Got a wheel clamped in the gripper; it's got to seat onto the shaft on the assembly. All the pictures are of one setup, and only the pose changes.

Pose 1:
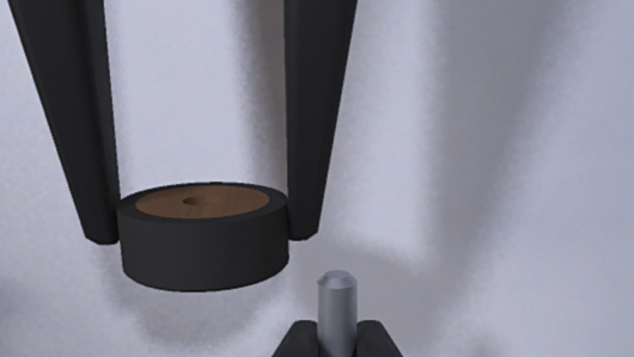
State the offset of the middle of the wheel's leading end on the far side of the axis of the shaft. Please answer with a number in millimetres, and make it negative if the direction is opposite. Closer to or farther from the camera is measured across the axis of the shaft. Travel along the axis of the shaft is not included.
9.0

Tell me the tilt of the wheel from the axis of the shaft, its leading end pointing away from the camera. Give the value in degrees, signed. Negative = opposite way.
0

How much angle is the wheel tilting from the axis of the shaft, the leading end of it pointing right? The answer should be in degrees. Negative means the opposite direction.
0

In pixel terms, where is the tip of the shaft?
(337, 274)

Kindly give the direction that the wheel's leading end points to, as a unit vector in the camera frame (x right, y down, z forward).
[0.00, 0.94, 0.34]

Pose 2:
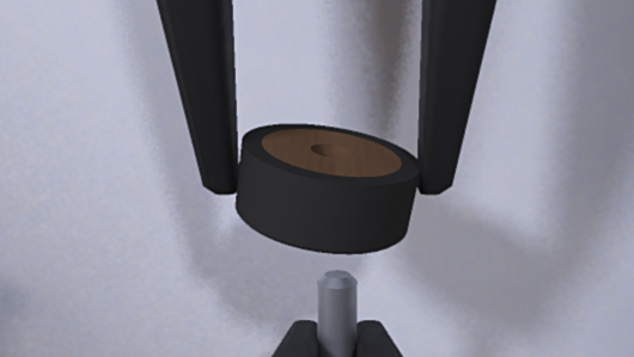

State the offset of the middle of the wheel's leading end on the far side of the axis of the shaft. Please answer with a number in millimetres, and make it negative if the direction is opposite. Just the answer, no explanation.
0.7

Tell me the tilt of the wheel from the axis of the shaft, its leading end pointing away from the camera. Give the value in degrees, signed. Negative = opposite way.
7

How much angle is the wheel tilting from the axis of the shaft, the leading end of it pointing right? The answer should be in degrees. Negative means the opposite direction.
-9

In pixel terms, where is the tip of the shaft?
(337, 274)

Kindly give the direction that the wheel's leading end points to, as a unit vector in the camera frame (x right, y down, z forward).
[-0.16, 0.88, 0.44]

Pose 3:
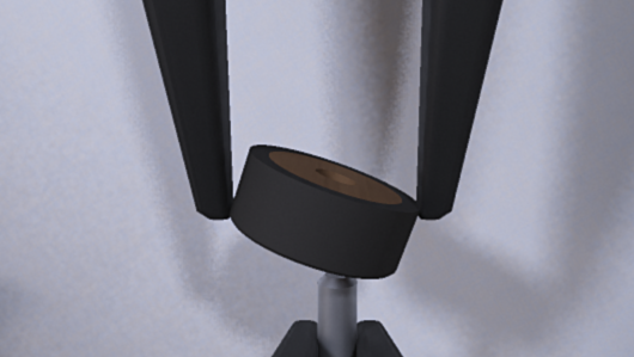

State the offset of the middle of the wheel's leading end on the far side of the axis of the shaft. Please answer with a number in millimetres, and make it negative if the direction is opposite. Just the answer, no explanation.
-2.8

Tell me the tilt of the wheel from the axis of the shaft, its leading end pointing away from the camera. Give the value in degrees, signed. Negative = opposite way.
-2

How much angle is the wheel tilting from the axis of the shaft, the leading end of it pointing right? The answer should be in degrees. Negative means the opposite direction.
-19

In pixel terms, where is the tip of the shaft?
(337, 274)

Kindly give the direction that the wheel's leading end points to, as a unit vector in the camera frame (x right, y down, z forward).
[-0.33, 0.90, 0.29]

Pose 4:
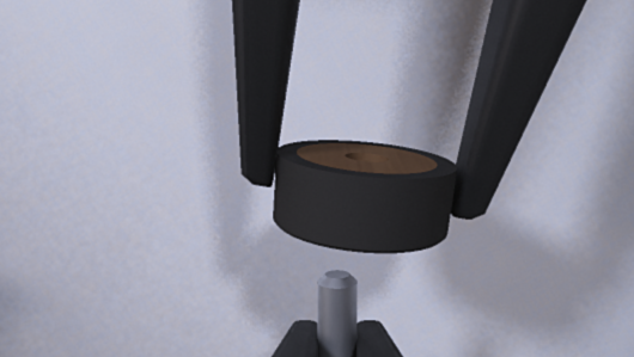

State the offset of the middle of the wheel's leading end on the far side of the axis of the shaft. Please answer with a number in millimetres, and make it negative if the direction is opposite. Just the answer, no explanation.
-1.0

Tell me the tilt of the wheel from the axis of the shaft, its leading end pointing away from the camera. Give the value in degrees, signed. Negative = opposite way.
0

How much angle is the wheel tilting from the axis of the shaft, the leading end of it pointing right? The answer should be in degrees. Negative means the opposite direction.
-5

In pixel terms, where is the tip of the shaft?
(337, 274)

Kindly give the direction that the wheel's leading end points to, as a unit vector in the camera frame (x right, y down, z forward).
[-0.09, 0.94, 0.34]

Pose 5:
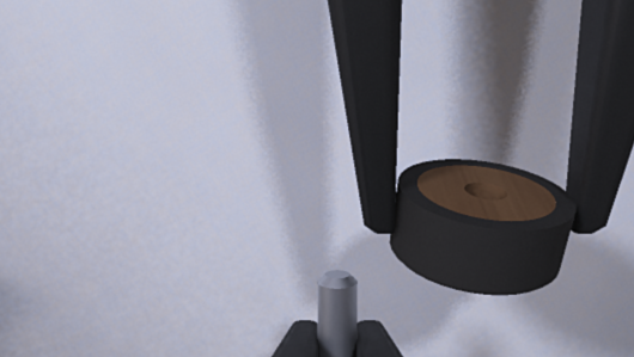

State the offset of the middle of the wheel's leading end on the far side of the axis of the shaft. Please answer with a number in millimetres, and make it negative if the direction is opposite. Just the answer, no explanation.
4.5

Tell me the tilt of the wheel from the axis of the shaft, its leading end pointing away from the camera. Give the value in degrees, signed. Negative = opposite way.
9

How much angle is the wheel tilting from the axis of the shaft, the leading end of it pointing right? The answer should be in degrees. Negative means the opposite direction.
-6

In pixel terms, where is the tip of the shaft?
(337, 274)

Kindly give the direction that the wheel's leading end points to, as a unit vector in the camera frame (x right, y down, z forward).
[-0.09, 0.87, 0.49]

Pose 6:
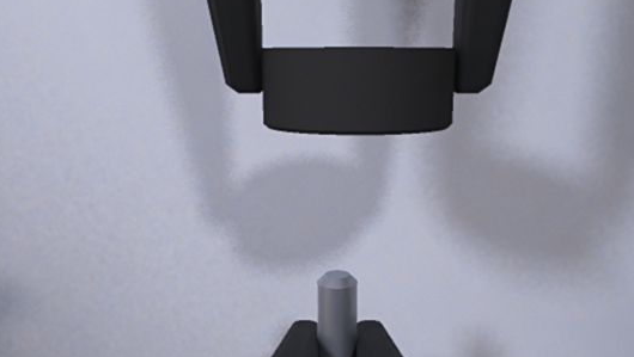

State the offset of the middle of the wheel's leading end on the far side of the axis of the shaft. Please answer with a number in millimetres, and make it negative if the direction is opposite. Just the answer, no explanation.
-4.8

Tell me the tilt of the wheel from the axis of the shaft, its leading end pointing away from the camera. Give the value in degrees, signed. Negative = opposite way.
-4

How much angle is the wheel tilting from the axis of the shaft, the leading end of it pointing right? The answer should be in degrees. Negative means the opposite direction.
0

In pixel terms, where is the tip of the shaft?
(337, 274)

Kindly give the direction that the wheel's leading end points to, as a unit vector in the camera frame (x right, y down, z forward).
[0.00, 0.96, 0.28]
